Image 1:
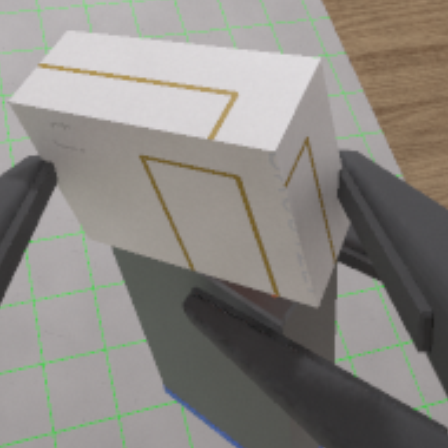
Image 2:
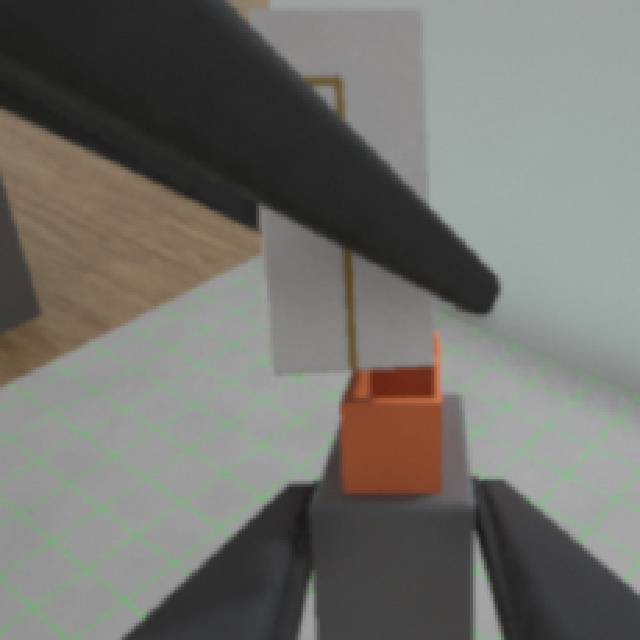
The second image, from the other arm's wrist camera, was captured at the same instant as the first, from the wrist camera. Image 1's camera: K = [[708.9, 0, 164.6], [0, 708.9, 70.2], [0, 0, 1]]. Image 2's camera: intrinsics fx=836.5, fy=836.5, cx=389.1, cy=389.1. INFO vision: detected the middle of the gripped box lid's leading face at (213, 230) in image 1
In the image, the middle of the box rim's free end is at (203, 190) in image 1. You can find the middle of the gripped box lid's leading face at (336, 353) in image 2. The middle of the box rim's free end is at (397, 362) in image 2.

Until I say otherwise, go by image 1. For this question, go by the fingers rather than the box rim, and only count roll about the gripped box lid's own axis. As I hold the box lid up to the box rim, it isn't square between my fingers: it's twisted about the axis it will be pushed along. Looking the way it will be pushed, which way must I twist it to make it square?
Counterclockwise
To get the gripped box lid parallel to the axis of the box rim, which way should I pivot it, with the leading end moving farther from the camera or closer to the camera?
Farther
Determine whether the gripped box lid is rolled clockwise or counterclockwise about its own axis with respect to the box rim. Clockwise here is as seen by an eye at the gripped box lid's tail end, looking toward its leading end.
Counterclockwise
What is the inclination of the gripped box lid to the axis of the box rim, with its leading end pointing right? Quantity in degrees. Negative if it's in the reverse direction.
7
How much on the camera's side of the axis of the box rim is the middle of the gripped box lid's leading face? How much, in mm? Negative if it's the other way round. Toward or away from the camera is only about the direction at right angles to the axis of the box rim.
10.1
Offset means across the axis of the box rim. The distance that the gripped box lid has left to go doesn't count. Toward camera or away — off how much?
10.1 mm toward the camera.
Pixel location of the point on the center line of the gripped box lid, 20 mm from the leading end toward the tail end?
(179, 143)
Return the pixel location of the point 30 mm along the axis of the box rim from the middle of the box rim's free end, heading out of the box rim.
(179, 63)
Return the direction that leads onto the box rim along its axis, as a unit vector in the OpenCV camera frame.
[0.15, 0.71, 0.69]
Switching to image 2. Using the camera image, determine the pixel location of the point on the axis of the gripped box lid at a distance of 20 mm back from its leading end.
(326, 176)
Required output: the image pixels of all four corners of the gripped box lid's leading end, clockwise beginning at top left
(268, 345), (377, 339), (435, 365), (272, 375)
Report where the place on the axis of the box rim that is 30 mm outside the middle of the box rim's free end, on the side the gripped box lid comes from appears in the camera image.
(391, 108)
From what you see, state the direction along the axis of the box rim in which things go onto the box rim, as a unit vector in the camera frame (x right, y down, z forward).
[0.03, 0.96, 0.28]
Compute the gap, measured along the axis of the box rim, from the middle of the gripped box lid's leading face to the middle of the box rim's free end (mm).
3.1
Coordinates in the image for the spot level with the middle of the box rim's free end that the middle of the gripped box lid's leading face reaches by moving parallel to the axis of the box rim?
(337, 379)
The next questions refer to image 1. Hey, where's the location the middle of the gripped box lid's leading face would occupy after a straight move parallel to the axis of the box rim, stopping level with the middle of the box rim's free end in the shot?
(215, 241)
